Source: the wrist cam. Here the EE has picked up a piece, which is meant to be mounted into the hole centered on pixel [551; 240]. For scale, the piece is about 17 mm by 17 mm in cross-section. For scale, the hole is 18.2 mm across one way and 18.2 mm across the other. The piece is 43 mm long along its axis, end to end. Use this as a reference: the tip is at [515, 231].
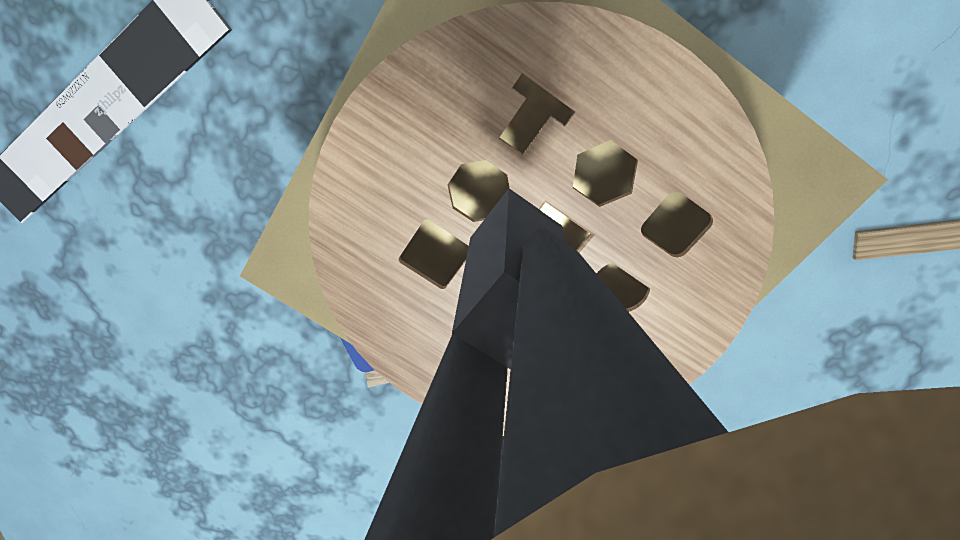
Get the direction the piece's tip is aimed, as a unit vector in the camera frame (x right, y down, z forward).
[0.07, -0.46, 0.88]
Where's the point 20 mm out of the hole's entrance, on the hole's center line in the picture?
[553, 265]
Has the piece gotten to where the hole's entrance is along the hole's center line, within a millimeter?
no
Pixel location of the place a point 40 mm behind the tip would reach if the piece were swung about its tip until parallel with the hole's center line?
[507, 303]
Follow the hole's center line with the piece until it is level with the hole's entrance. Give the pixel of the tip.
[520, 194]
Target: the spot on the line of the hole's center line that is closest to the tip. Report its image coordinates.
[554, 286]
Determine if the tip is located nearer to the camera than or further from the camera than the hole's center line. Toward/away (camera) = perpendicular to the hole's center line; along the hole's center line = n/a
nearer
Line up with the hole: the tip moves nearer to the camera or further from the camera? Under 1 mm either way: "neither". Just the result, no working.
further
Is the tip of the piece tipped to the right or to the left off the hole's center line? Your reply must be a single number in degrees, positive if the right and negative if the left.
-2
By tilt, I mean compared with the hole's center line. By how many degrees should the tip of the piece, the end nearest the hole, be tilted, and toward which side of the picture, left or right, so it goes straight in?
2° to the right
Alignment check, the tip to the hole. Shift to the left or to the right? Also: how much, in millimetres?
right, 10.3 mm
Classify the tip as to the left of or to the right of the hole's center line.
left
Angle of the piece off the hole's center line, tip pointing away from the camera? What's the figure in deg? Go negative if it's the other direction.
-4
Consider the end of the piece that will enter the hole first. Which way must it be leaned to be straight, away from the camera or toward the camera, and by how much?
Away from the camera, 4°
